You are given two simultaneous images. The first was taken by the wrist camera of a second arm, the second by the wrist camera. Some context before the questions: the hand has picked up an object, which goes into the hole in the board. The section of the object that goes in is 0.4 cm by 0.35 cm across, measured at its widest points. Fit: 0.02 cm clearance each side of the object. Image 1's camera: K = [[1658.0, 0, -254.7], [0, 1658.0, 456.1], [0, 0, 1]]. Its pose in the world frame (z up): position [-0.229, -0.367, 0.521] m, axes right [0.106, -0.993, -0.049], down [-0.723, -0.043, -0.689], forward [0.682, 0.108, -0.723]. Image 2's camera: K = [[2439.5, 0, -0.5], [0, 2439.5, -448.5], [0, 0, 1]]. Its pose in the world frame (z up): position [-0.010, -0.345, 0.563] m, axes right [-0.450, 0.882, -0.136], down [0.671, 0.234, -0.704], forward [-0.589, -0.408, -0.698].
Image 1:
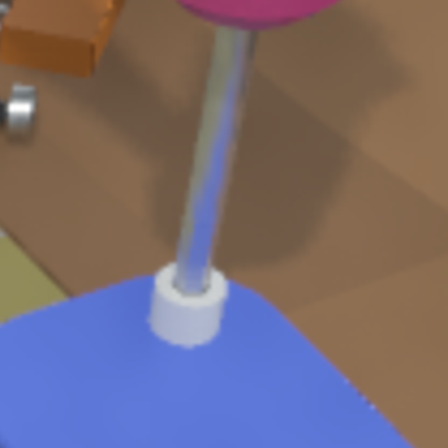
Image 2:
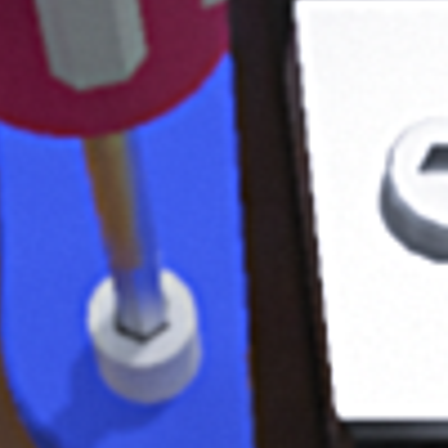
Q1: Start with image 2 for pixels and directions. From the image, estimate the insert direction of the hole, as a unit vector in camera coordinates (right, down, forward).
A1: [0.14, 0.70, 0.70]

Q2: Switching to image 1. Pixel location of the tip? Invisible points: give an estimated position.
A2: [190, 283]

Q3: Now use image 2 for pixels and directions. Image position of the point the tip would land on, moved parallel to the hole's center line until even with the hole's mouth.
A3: [143, 314]

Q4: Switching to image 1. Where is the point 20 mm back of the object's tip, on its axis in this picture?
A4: [218, 136]

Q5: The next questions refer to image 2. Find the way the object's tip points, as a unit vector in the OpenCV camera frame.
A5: [0.13, 0.70, 0.70]

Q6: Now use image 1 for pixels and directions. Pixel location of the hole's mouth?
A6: [191, 284]

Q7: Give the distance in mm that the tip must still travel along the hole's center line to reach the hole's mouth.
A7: 0 mm

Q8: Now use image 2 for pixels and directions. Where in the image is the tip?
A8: [143, 313]

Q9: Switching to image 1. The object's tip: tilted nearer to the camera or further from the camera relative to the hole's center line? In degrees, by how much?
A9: 0 degrees

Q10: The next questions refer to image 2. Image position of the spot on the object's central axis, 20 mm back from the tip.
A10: [115, 169]

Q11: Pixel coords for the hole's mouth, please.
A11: [141, 315]

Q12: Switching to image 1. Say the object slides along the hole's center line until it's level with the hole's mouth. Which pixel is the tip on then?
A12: [190, 284]

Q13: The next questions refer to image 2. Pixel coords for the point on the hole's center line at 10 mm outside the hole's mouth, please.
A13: [127, 246]
